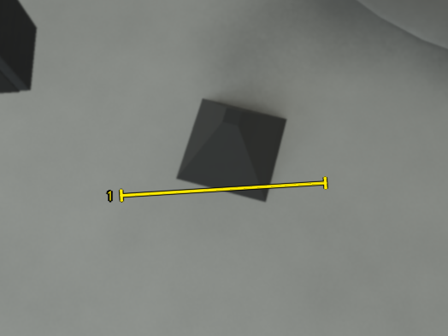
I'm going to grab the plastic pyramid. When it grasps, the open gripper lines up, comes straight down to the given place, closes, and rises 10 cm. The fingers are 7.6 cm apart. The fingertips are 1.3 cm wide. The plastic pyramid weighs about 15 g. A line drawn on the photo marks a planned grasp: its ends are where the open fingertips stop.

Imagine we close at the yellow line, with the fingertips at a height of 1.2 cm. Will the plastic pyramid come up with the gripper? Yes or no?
No
